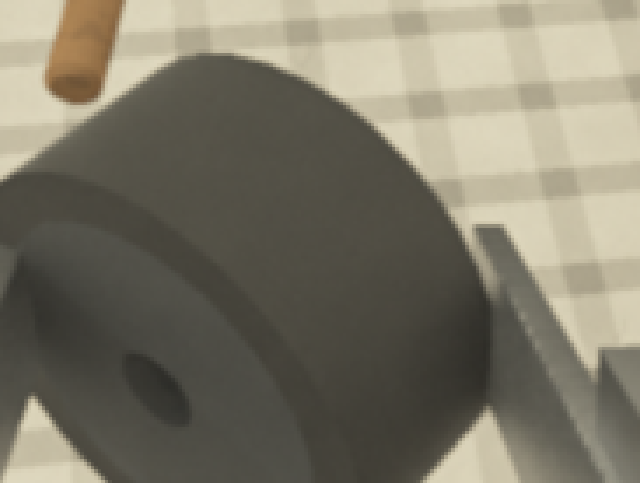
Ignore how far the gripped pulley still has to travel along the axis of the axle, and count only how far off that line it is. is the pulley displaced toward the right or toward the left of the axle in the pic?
toward the right
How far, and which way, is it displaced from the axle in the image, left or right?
26 mm right
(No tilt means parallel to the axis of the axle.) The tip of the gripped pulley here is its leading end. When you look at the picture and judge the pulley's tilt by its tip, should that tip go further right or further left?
The tip should go further left.
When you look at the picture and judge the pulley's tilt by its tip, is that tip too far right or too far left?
The tip is too far right.
